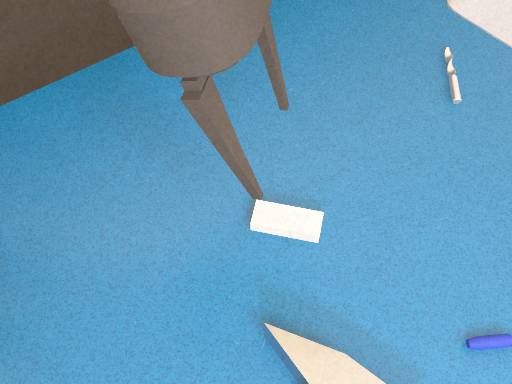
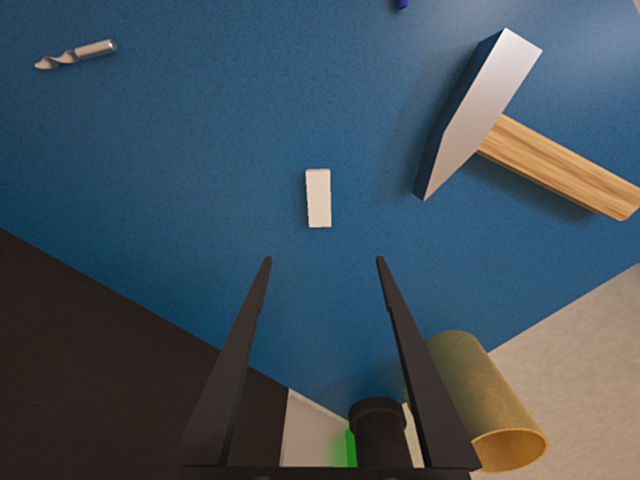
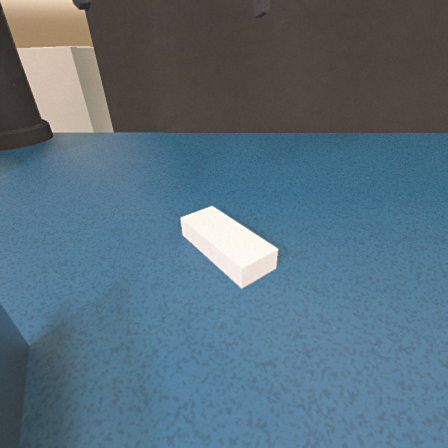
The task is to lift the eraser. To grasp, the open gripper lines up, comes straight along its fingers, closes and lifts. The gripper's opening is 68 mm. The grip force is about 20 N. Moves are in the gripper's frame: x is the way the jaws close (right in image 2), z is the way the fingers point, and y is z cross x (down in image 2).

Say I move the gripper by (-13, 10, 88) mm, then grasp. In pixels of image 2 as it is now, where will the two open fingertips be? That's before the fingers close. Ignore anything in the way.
(274, 202) and (345, 201)

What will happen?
The fingers miss it, and close on air.
